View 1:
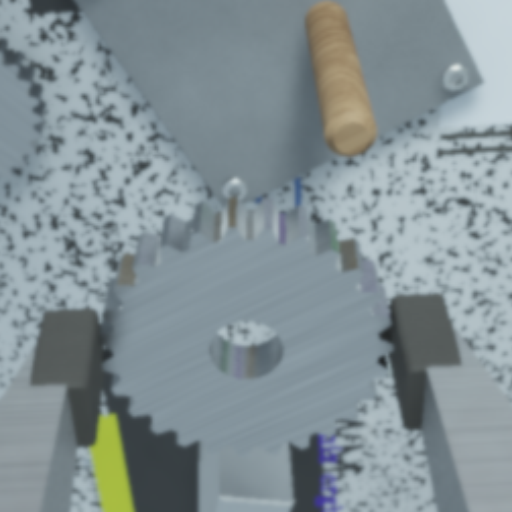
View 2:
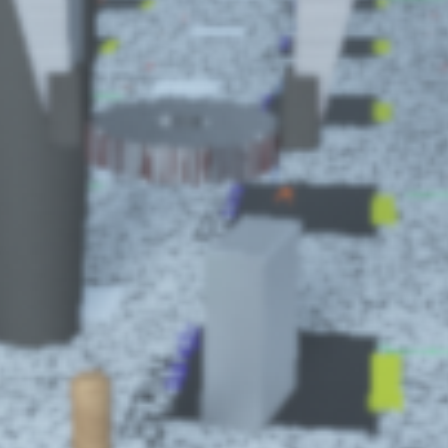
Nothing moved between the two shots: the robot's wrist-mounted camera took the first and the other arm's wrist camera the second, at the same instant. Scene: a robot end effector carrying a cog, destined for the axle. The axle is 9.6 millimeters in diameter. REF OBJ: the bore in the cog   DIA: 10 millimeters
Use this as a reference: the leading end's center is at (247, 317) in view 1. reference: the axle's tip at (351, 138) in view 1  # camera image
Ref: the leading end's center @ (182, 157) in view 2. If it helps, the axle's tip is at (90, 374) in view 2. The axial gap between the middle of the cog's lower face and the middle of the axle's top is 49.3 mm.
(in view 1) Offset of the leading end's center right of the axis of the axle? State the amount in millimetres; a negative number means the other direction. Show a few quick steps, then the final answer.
Leading end at (247, 317), axle at (351, 138)
Gap along the axis ≈ 49.3 mm
Pushed straight on, it lands at (239, 144)
Its miss has a component of 111.8 px left
Scale that way ≈ 5.61 px/mm
Offset = 111.8 / 5.61 = 19.9 mm
=> -19.9
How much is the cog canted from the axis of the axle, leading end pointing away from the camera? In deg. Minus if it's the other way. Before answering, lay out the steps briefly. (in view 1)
Leading end at (247, 317)
10 mm back along its center line: (246, 363)
If it were straight, that would be at (249, 364)
The difference has a component of 1.5 px towards the camera
At about 5.73 px/mm, that's 1.5 / 5.73 = 0.3 mm
Its back end leans asin(0.3 / 10) = 2° that way, so its leading end points away from the camera
=> 2
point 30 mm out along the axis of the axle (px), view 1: (372, 232)
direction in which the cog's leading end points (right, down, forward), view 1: [-0.03, -0.56, 0.83]
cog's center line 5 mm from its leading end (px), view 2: (183, 133)
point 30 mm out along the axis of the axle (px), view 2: (88, 244)
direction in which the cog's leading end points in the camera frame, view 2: [0.01, 0.92, 0.40]
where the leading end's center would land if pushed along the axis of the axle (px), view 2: (181, 380)
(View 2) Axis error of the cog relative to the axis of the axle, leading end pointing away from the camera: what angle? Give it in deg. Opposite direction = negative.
2
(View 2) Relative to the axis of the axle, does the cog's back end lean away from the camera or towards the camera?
towards
